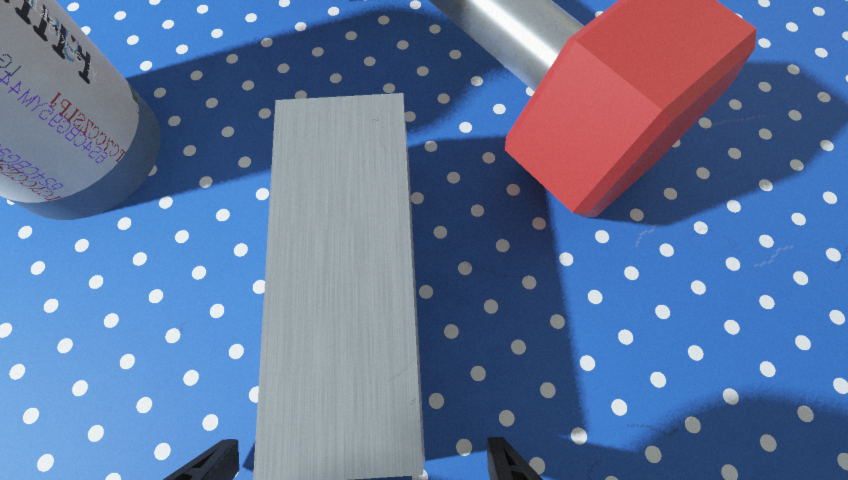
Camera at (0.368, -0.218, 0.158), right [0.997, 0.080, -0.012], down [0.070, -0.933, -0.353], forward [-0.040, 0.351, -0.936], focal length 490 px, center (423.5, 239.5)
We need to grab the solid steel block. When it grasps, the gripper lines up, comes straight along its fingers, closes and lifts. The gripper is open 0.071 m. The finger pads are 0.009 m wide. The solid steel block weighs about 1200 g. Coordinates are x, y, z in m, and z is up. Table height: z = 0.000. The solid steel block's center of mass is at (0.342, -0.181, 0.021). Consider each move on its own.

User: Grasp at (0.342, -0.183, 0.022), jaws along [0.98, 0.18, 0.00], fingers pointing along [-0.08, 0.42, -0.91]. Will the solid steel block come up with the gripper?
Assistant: Yes

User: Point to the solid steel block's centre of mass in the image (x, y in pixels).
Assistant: (351, 283)

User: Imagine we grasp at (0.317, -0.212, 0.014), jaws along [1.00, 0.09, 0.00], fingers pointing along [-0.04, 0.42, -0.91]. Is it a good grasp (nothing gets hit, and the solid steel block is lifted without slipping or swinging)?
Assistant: No

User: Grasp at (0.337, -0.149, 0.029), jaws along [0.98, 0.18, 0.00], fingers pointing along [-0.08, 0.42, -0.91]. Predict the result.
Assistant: It swings in the fingers, since they grip too far from its center of mass.

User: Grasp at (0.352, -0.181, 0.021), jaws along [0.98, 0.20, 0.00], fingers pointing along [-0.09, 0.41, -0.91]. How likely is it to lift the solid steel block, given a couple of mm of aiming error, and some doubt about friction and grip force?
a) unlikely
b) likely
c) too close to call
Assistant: b

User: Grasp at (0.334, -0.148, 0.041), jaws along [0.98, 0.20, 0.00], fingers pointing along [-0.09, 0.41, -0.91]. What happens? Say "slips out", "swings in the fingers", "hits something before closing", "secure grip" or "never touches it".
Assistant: slips out

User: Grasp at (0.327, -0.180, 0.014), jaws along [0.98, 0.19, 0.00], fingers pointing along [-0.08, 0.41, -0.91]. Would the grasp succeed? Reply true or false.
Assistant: true

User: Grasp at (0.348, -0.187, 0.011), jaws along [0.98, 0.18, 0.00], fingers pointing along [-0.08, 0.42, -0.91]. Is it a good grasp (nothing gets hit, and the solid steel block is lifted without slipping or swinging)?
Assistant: Yes

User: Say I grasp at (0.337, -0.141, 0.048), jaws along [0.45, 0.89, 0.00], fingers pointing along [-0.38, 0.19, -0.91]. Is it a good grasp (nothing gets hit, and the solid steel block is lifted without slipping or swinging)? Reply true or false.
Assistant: false

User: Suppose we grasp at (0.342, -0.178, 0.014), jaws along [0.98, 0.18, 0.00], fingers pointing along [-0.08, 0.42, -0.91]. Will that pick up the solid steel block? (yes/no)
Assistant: yes

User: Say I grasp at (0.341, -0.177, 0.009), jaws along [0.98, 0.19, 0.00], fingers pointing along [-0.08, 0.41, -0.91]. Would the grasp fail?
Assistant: No
